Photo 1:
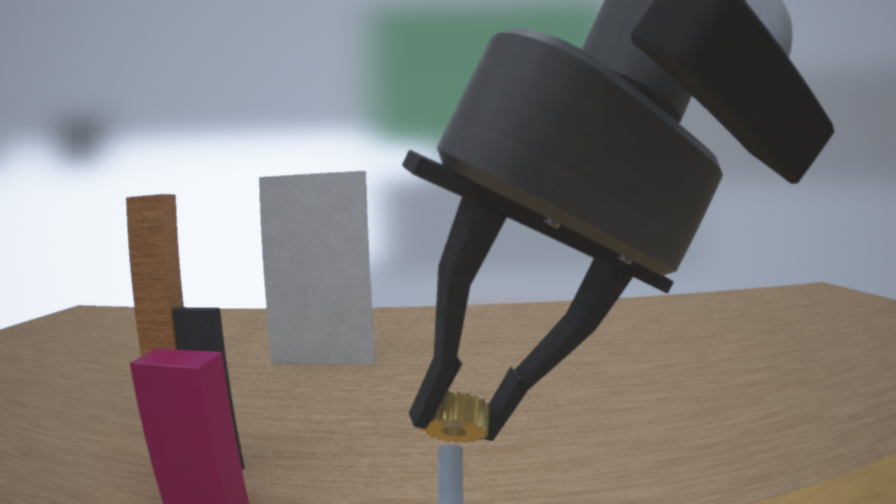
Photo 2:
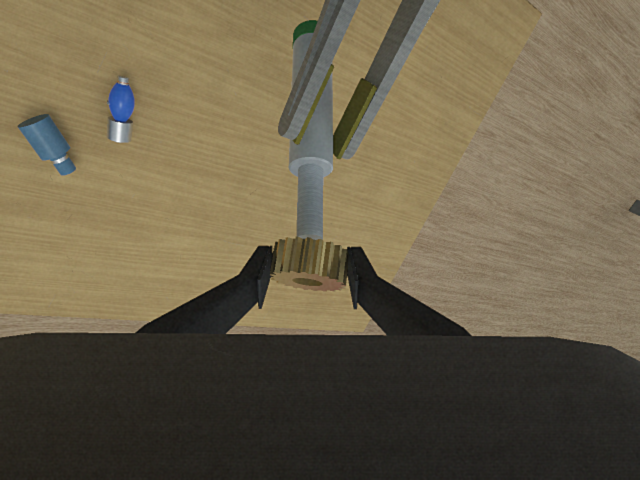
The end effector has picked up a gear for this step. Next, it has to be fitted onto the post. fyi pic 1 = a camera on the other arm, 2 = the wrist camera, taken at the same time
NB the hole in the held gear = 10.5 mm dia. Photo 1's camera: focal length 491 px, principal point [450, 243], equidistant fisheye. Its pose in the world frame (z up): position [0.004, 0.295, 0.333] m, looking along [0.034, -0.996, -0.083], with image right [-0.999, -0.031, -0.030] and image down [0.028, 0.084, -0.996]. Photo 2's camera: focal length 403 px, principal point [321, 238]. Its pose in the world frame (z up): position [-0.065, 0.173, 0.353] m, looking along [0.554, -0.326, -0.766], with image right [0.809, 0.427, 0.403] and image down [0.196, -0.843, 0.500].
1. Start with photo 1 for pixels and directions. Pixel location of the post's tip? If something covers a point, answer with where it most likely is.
[450, 447]
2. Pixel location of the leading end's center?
[453, 431]
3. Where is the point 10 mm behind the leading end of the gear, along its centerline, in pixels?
[456, 408]
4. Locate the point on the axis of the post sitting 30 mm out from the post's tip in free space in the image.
[450, 378]
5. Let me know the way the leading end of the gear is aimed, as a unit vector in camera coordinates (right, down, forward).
[-0.10, 0.73, -0.67]
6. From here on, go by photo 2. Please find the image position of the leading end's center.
[311, 250]
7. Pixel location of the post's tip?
[309, 238]
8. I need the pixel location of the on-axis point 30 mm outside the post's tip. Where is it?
[308, 323]
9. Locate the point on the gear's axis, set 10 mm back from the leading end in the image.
[307, 277]
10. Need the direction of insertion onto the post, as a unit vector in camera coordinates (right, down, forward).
[0.01, -0.95, 0.33]
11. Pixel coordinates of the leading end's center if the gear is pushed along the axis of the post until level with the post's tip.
[312, 235]
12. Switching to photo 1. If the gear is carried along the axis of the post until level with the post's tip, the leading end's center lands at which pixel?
[453, 445]
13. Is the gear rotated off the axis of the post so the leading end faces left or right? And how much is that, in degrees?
Left, 6.0°
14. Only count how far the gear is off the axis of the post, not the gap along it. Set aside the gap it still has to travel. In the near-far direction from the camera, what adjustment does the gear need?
Move it farther from the camera.
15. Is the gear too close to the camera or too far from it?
Too close
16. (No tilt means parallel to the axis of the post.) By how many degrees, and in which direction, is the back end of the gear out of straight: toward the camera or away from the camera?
3.5°, away from the camera
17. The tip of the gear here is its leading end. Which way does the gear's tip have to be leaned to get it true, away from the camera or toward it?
Away
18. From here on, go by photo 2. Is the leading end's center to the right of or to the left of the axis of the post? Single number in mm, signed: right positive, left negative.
+1
